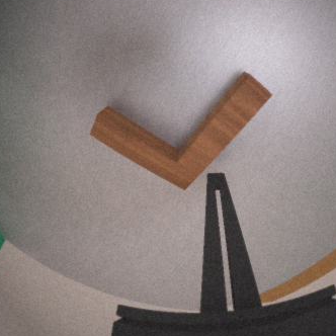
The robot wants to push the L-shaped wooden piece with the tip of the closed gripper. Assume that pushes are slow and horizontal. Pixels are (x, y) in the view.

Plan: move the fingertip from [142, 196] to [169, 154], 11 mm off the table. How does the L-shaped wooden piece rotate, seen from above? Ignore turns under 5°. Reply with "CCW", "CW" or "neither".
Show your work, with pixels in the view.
In the view, it goes mostly up.
The center of mass is at [179, 138].
The push's line passes through the center of mass.
Pushing up, through the center of mass, slides it with almost no turn.
Answer: neither
